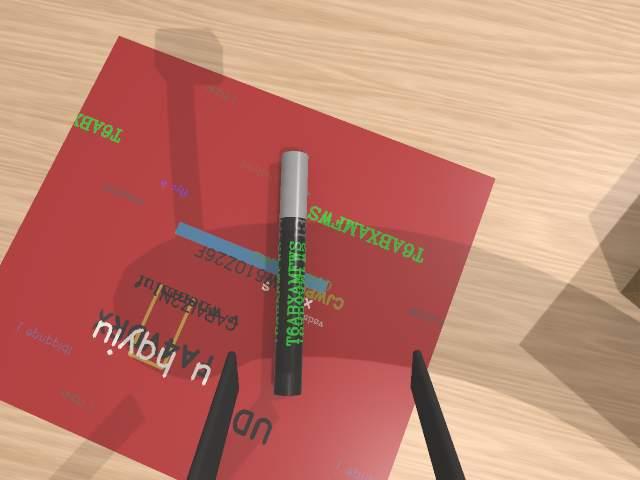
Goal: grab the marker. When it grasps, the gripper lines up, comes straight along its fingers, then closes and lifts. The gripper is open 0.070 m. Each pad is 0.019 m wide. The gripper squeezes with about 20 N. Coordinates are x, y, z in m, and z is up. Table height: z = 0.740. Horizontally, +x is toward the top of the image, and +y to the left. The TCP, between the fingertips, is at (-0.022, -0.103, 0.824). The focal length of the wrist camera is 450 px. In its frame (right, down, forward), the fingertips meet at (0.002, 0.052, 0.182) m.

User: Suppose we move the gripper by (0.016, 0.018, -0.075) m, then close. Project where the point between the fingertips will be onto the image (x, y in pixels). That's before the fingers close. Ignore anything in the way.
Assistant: (292, 323)

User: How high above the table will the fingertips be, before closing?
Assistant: 0.009 m

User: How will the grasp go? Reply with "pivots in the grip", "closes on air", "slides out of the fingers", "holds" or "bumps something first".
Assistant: holds
